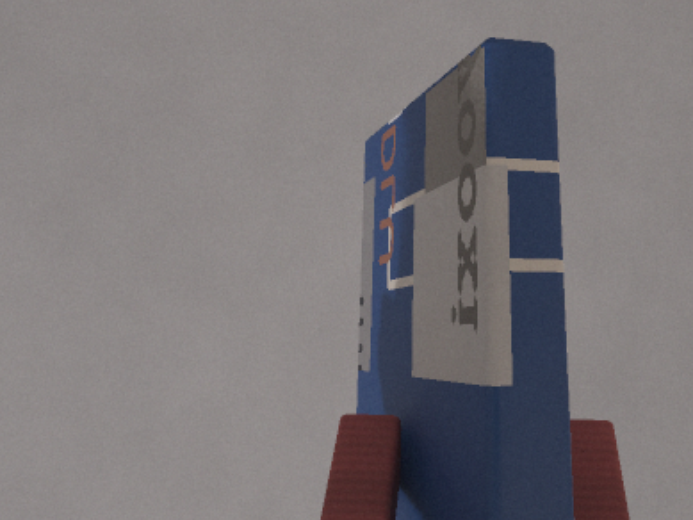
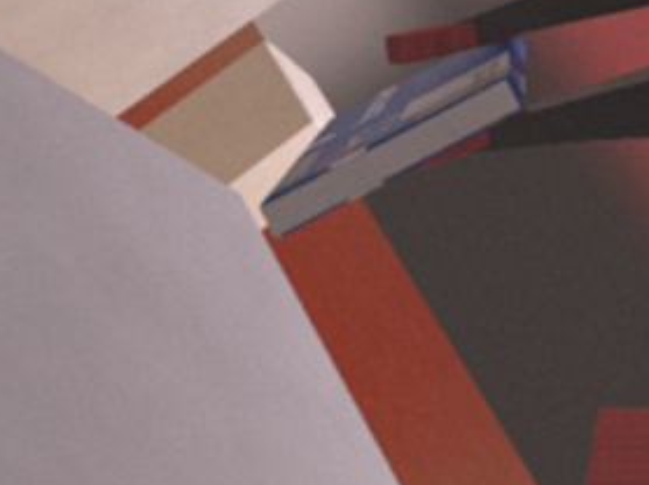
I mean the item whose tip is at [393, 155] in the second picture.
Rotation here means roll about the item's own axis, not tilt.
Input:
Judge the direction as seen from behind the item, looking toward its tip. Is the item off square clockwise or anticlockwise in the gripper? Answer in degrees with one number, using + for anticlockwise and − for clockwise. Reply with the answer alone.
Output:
-19
